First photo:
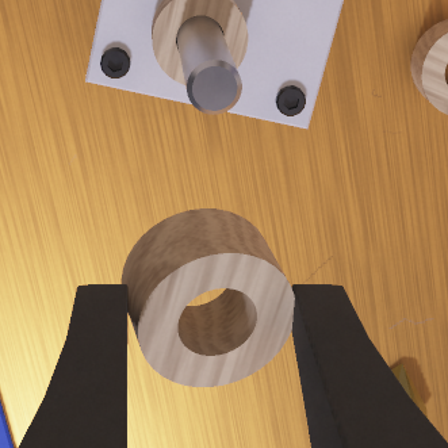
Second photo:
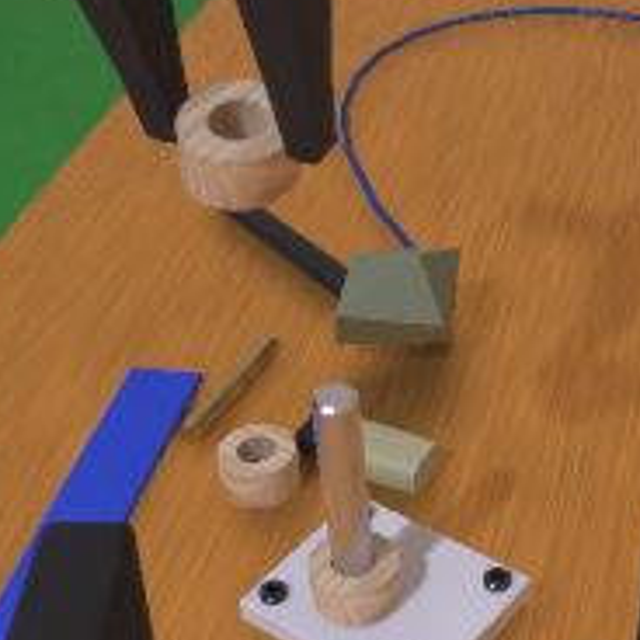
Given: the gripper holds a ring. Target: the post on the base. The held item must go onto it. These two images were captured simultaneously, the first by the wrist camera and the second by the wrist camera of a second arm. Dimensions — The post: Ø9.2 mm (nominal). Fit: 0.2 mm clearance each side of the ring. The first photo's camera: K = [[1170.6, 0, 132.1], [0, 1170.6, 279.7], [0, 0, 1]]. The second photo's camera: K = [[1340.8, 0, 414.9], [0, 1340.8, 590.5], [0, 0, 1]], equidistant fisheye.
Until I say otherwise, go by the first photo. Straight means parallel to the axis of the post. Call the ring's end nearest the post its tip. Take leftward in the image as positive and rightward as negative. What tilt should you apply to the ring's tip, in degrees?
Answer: -11°

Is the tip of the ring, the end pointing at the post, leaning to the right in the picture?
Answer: No

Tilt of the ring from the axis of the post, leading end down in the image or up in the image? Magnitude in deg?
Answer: up, 11°

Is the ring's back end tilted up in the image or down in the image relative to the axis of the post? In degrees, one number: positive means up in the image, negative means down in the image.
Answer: -11

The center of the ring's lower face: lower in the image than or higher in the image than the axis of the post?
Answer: lower

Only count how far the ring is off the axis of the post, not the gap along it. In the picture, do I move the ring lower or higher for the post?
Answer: Move it higher in the picture.
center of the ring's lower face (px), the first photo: x=195, y=274
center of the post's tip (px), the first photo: x=214, y=88
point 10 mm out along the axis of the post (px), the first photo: x=218, y=102
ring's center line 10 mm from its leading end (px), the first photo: x=215, y=318
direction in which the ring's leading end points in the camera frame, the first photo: [-0.19, -0.54, 0.82]
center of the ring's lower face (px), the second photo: x=241, y=169
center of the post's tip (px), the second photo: x=334, y=395
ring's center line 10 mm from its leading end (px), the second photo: x=238, y=123
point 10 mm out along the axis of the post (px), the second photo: x=329, y=353
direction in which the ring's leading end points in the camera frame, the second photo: [-0.05, 0.47, 0.88]
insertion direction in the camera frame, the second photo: [0.05, 0.68, 0.73]
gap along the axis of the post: 54.2 mm
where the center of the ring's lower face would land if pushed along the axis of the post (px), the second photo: x=278, y=426
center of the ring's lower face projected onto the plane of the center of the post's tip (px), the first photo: x=179, y=157

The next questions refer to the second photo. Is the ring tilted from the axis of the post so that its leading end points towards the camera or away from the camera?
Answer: away
